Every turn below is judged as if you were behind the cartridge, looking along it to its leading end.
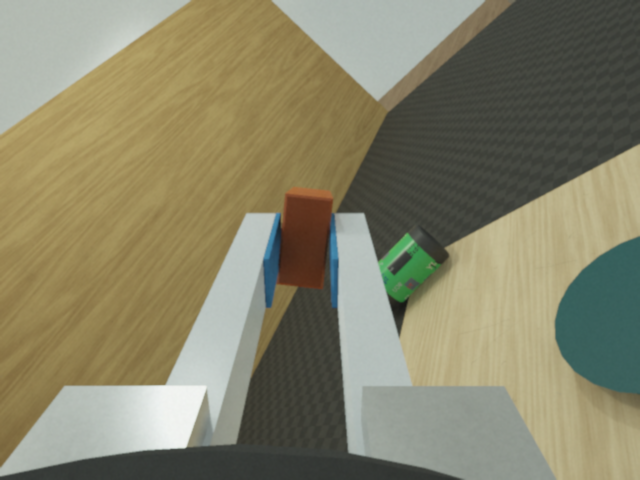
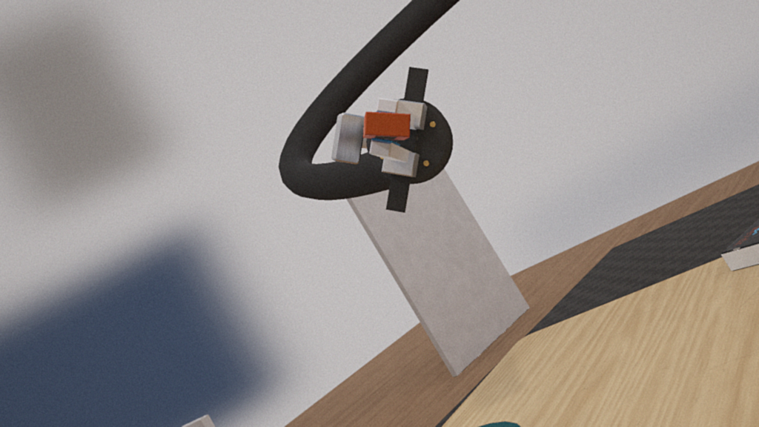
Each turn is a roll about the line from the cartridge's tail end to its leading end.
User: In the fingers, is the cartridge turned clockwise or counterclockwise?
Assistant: Clockwise
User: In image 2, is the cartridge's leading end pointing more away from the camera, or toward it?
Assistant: Toward
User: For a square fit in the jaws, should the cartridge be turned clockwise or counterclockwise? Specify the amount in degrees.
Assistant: Counterclockwise, 6°
